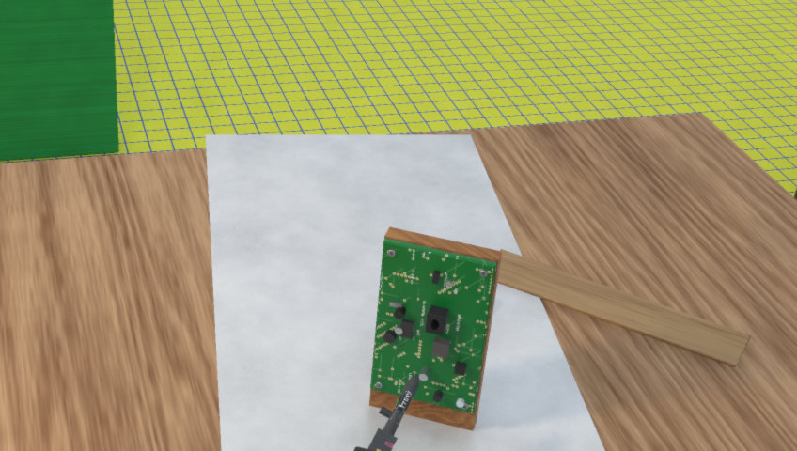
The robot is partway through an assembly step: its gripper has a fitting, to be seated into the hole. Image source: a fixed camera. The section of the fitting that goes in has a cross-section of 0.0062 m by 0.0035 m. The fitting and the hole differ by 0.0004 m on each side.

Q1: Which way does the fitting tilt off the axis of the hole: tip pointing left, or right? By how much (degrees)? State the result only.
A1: 2 degrees right
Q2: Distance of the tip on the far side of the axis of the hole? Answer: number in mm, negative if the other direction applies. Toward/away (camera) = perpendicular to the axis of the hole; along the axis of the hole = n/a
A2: 18
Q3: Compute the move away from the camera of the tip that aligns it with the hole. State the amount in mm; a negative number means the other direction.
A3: -18
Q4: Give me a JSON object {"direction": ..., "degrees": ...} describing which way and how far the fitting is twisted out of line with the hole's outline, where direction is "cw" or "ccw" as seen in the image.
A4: {"direction": "cw", "degrees": 17}
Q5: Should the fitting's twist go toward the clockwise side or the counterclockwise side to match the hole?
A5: counterclockwise
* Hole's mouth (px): (434, 324)
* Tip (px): (416, 376)
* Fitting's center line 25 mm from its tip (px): (402, 405)
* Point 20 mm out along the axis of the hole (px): (425, 346)
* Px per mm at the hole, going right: 1.9
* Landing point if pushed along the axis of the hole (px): (428, 350)
